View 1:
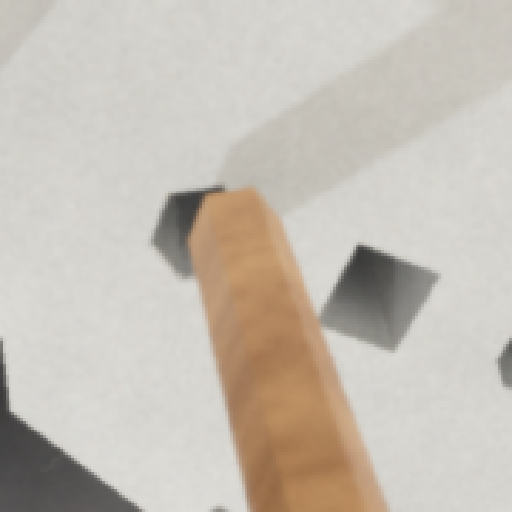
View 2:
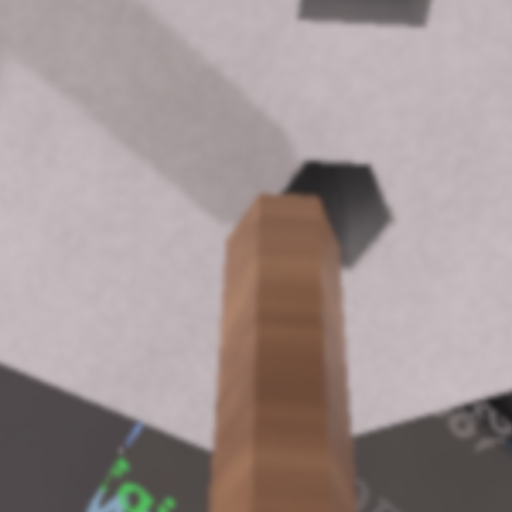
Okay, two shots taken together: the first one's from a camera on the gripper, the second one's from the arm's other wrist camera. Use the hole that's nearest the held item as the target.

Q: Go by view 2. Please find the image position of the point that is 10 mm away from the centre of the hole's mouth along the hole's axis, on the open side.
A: [341, 280]
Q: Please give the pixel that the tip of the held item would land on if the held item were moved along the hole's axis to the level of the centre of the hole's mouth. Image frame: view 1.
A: [230, 197]
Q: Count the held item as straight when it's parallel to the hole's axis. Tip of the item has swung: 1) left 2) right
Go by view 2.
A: 2
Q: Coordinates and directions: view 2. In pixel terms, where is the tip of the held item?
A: [282, 242]
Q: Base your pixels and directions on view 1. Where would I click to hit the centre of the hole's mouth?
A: [201, 234]
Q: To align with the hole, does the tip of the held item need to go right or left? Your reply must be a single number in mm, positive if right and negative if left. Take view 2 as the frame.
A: 3.8
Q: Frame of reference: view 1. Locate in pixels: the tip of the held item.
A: [234, 230]
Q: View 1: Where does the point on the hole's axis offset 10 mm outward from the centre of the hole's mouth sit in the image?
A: [206, 286]
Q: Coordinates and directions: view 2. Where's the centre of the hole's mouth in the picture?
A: [329, 217]
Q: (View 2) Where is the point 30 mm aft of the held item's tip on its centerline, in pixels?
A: [283, 460]
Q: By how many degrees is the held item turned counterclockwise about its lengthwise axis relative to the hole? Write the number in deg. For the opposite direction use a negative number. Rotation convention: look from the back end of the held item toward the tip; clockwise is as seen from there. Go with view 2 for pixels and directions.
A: 1
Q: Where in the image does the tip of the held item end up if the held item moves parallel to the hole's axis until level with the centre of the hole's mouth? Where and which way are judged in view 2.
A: [277, 201]
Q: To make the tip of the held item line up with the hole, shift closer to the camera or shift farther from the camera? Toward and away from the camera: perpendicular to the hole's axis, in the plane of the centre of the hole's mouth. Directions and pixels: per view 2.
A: farther
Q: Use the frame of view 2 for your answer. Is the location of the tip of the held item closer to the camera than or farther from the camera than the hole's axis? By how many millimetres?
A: closer, 2.3 mm
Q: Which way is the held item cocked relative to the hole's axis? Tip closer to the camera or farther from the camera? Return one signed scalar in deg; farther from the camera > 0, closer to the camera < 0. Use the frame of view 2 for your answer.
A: 3
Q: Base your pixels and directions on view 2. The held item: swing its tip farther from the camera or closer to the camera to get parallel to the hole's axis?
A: closer
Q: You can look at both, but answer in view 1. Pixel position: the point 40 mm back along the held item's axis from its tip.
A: [309, 483]
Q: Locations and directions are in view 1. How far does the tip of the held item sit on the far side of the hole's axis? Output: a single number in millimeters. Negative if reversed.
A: -3.2
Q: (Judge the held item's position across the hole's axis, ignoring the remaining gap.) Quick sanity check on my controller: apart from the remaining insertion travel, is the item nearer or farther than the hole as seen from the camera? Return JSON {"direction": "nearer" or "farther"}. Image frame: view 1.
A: {"direction": "nearer"}
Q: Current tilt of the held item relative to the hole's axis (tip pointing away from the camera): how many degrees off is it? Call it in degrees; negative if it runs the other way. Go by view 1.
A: 2
